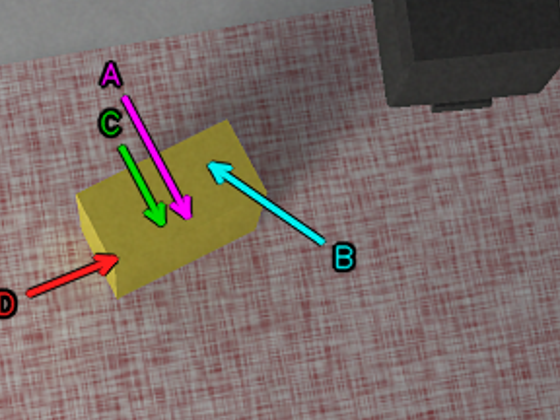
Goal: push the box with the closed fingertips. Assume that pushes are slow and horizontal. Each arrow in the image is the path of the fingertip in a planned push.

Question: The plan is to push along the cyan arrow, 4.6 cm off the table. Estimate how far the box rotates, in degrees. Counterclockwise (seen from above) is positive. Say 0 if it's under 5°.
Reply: 25
